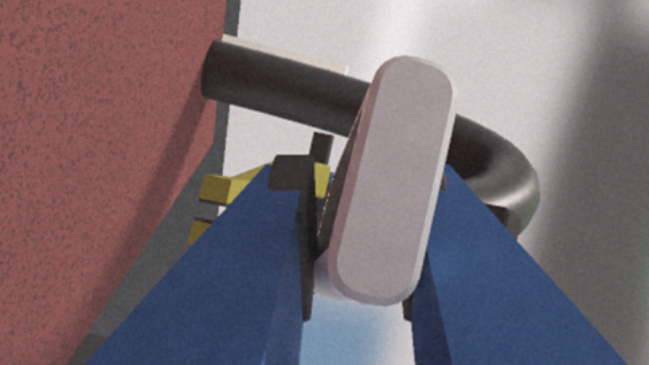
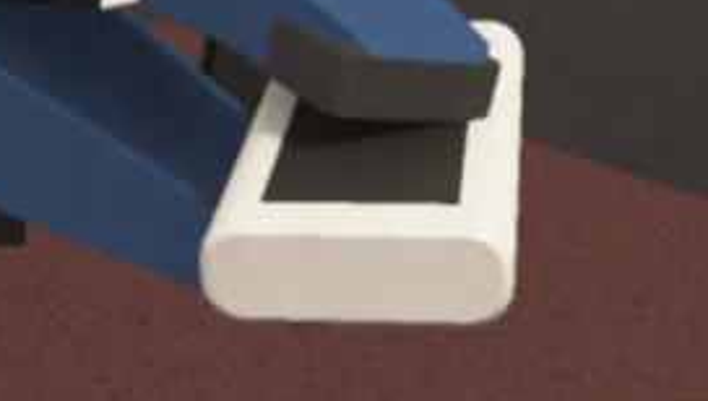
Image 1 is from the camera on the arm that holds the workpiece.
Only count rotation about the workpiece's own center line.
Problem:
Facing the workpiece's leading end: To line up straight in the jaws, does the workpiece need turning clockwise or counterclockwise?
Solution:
clockwise
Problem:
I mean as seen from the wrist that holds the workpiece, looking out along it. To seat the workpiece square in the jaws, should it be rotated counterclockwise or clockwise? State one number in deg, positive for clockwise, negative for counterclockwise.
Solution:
-14
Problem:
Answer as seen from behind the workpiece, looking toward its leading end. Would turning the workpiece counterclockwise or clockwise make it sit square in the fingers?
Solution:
counterclockwise
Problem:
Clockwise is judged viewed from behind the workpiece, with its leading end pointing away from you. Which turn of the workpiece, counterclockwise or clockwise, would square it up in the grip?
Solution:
counterclockwise
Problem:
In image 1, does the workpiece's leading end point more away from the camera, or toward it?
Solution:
away
